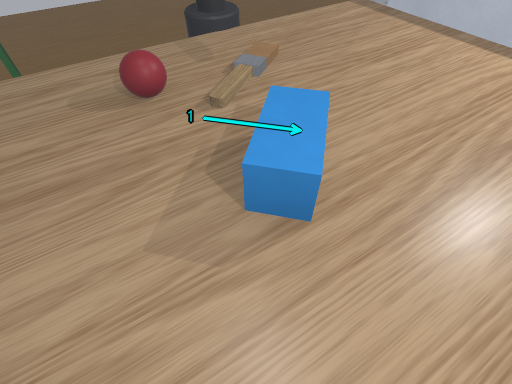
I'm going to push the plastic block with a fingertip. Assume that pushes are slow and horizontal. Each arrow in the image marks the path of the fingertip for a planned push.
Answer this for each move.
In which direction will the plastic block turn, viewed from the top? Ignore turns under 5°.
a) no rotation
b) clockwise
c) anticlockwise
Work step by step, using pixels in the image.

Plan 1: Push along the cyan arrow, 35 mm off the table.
Center of mass: [289, 148]
Path: [204, 118] to [300, 130]
Looking along the push, its line passes 9 mm left of the center of mass.
Pushing on the left turns it clockwise.
Answer: b
